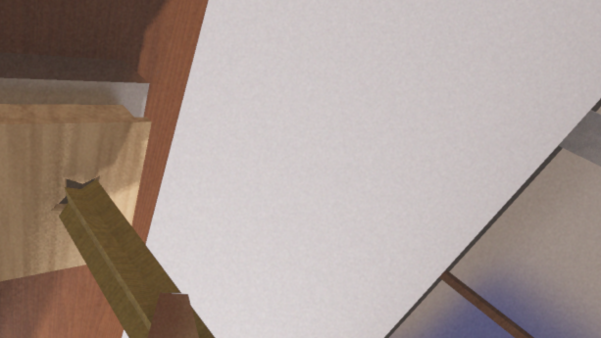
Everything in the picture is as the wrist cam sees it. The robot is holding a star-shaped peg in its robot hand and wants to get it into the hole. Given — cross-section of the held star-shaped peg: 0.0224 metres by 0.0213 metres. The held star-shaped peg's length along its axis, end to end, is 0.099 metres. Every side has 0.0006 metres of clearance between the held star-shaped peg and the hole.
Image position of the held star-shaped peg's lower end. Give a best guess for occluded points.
(83, 202)
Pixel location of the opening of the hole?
(82, 198)
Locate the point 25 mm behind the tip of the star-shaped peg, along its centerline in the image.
(105, 236)
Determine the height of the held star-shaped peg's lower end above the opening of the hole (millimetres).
8
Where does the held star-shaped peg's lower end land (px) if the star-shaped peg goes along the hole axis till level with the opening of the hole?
(76, 191)
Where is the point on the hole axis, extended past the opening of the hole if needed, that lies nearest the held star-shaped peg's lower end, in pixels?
(88, 208)
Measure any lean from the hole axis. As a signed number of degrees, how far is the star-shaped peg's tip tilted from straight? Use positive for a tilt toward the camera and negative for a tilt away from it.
-3°
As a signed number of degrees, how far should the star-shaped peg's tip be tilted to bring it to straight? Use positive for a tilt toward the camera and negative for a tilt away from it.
+3°
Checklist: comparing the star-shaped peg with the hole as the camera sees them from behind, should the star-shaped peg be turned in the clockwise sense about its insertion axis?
Yes
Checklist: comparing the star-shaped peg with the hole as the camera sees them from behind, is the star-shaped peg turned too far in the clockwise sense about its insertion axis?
No
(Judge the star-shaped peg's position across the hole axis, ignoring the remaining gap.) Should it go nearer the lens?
No
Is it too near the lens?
Yes
